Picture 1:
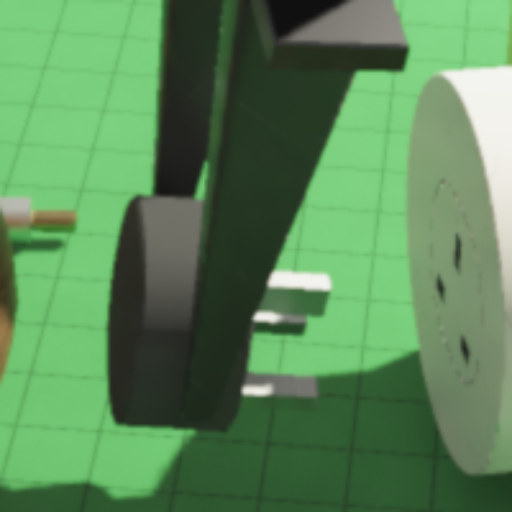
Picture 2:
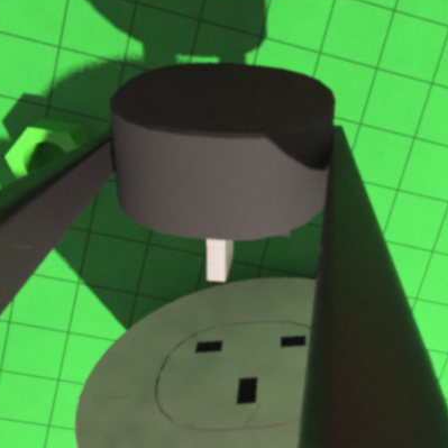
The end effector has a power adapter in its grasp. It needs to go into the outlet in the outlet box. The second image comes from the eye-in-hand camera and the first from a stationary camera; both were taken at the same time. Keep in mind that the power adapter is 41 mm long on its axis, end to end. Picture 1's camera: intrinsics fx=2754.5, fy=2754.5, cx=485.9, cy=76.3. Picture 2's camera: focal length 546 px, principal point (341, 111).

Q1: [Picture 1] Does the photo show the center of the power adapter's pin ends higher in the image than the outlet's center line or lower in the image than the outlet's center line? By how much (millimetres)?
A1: 5.8 mm lower
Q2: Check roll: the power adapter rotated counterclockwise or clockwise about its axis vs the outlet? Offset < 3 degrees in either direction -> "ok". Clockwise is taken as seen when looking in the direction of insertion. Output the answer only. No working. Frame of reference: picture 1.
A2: clockwise
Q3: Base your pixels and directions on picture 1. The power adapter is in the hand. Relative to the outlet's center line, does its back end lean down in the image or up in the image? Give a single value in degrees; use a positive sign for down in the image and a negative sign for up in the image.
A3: -9
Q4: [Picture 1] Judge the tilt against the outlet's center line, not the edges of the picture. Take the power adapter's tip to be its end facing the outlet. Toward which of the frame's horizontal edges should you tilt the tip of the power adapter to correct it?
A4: Toward the top edge
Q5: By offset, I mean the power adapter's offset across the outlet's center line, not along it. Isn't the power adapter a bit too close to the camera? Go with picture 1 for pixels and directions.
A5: Yes
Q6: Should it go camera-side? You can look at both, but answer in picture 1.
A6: No.
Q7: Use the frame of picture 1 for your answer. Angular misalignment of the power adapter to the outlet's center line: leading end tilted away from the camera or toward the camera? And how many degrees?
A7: 2 degrees away
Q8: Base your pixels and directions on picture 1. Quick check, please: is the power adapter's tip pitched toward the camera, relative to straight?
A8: No
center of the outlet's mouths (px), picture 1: (455, 282)
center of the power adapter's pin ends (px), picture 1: (319, 323)
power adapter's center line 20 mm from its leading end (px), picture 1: (224, 316)
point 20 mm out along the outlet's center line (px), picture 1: (362, 290)
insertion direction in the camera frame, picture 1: [0.97, -0.07, 0.24]
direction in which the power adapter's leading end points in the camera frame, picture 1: [0.96, 0.09, 0.27]
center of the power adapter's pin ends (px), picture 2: (227, 251)
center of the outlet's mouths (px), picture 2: (249, 368)
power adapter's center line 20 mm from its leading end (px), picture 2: (228, 178)
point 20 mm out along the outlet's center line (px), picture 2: (246, 296)
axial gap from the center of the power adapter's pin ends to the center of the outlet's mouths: 29.8 mm
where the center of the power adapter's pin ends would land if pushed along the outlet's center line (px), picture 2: (233, 358)
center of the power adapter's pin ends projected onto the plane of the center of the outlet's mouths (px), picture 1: (459, 309)
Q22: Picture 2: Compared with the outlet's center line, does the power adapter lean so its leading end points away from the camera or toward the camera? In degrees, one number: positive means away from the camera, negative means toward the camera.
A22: 9
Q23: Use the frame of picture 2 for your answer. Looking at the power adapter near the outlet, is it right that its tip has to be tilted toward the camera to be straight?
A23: Yes
